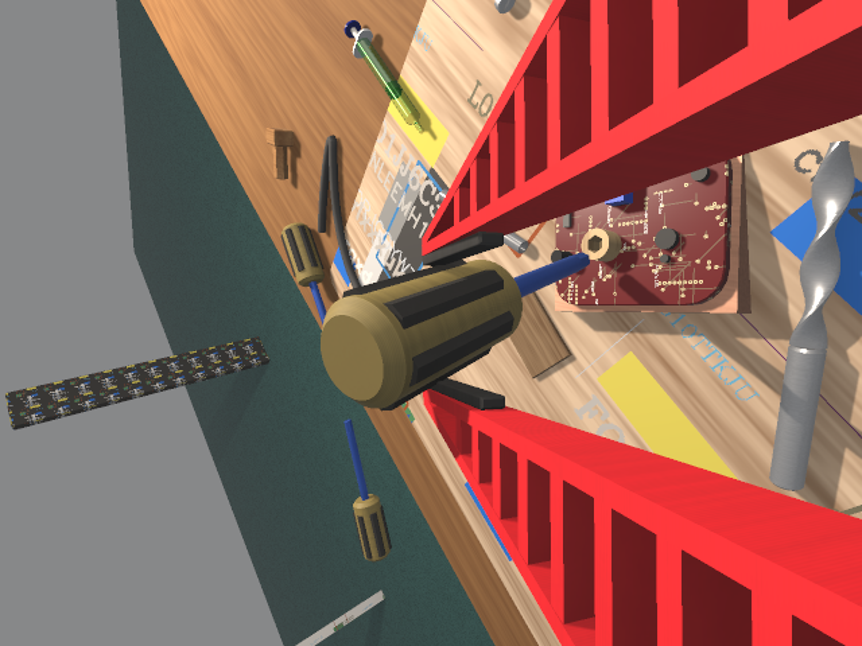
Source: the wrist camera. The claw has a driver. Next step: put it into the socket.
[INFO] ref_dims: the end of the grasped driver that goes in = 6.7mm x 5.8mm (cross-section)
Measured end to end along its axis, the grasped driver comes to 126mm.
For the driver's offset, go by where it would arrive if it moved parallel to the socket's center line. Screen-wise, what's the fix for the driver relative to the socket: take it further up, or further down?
Take it further up on the screen.
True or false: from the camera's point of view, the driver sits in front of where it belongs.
False
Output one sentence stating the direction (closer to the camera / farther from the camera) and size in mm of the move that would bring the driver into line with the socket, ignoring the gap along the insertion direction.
Move it 1.2 mm closer to the camera.
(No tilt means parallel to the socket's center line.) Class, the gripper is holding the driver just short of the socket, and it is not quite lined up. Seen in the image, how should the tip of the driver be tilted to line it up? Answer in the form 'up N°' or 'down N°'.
down 11°
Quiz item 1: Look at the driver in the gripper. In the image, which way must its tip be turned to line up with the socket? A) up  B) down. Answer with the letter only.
B
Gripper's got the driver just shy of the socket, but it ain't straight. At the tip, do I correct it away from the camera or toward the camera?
Toward
